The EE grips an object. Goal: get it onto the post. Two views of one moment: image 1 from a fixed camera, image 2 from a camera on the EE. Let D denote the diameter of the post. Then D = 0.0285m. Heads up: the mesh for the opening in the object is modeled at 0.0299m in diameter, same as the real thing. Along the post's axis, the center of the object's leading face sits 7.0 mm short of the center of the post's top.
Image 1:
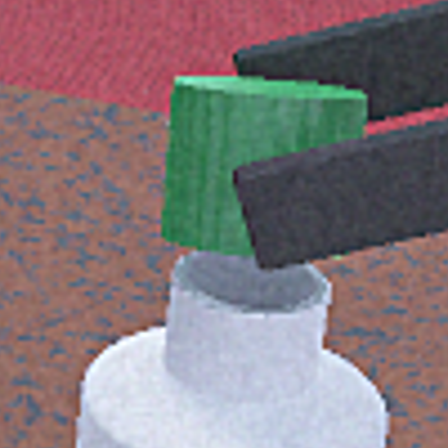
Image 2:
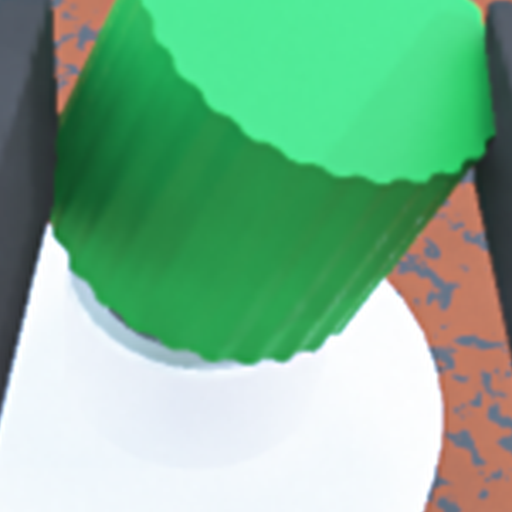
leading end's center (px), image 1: (256, 243)
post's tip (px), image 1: (252, 278)
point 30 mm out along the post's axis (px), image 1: (272, 125)
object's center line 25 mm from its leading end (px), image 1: (268, 103)
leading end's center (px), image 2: (210, 213)
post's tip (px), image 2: (203, 255)
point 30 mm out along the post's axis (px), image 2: (223, 49)
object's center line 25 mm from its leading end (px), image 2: (314, 44)
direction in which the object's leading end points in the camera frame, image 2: [-0.38, 0.64, 0.67]
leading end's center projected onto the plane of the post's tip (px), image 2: (206, 255)
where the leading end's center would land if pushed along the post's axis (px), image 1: (252, 277)
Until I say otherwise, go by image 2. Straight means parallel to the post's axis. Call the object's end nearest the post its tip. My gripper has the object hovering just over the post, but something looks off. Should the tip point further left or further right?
Further right.
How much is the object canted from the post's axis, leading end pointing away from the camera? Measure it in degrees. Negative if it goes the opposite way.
-2
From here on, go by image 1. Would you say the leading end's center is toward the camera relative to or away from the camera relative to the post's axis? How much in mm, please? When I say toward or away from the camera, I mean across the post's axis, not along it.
0 mm
